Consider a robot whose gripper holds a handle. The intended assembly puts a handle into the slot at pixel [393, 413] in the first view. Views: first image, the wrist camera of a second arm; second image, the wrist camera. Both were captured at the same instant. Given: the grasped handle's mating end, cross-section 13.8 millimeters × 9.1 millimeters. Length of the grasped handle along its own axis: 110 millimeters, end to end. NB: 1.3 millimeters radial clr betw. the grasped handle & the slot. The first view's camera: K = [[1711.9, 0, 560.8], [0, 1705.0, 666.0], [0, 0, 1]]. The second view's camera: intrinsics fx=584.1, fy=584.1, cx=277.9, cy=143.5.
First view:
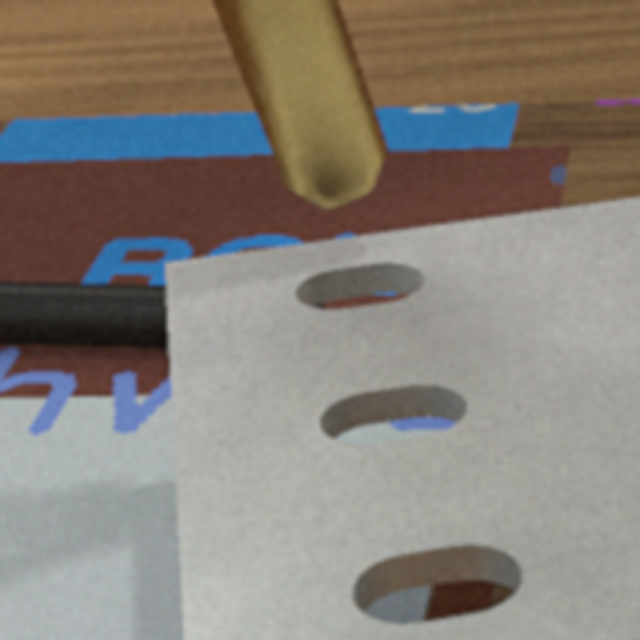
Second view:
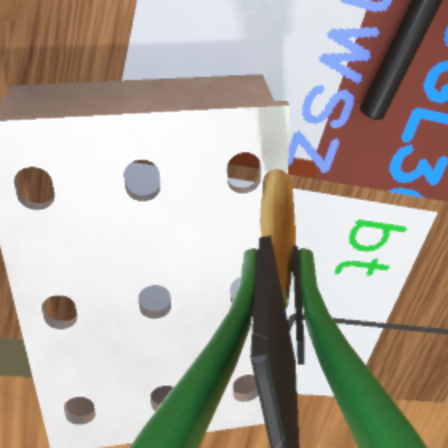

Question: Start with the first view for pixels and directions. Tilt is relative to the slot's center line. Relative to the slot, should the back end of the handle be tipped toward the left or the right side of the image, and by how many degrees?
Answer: Toward the right side, 11 degrees
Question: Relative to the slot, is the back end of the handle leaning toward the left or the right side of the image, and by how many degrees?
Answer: Toward the left side, 11 degrees
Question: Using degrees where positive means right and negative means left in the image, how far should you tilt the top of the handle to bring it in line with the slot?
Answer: 11°
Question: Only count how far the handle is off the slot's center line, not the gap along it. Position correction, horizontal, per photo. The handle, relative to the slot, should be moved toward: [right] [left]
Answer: Right
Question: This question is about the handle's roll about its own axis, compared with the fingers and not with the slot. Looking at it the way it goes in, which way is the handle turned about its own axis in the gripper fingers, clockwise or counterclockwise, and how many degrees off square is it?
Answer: 10° counterclockwise
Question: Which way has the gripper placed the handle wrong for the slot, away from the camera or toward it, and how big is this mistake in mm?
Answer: Away from the camera, 43 mm.
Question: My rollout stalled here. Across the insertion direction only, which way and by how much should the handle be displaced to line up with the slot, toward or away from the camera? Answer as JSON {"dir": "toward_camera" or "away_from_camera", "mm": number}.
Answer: {"dir": "toward_camera", "mm": 43}
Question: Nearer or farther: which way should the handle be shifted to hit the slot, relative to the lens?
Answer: Nearer
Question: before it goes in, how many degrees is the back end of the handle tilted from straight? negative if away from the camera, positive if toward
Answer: +11°
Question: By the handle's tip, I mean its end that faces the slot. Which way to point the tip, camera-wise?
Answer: Toward the camera.
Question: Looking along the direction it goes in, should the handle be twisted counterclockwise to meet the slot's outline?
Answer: No.
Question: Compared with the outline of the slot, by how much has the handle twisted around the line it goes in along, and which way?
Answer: Anticlockwise, 10°.
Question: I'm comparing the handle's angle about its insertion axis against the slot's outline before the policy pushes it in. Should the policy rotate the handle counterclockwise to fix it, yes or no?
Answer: No.
